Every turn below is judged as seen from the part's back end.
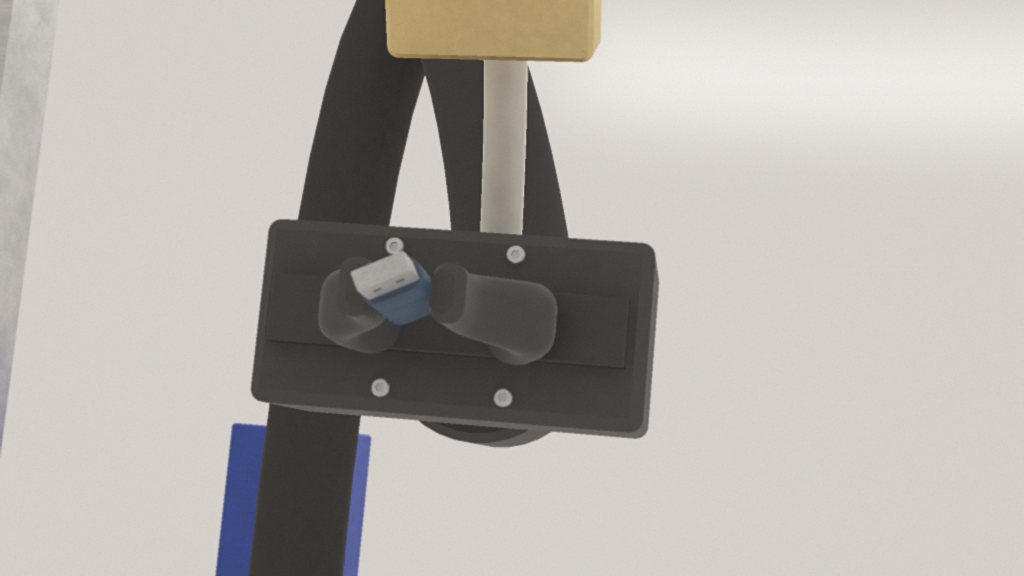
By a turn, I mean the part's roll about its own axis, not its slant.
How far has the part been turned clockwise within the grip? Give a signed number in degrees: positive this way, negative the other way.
27.0
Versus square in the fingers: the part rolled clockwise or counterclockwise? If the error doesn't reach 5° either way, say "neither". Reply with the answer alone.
Clockwise
